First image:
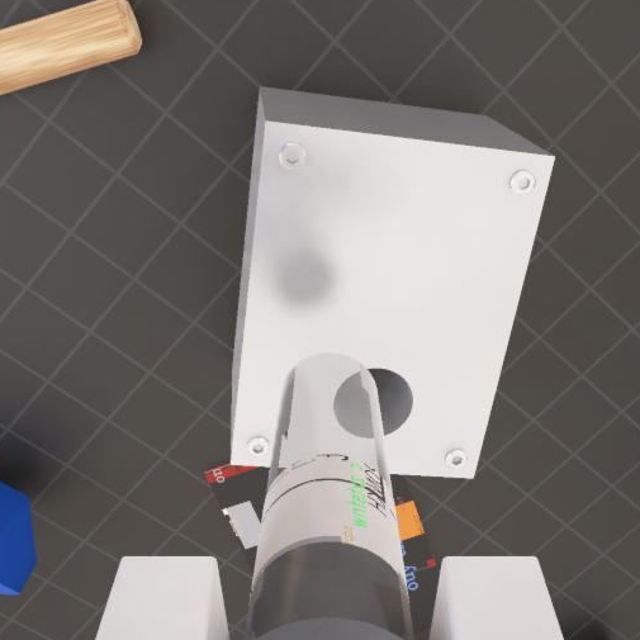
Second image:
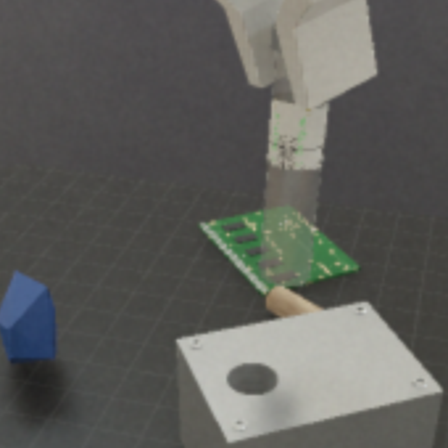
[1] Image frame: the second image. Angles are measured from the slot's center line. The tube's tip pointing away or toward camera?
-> toward
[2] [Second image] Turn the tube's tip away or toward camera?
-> away
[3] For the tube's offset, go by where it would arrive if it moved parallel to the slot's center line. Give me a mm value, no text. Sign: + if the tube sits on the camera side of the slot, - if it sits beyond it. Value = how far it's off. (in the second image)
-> -19.7
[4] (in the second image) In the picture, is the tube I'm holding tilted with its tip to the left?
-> Yes
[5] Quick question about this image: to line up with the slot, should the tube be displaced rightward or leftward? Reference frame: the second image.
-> It should be displaced leftward.
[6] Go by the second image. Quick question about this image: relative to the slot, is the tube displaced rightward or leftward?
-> It's displaced rightward.
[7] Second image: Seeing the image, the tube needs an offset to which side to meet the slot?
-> The left
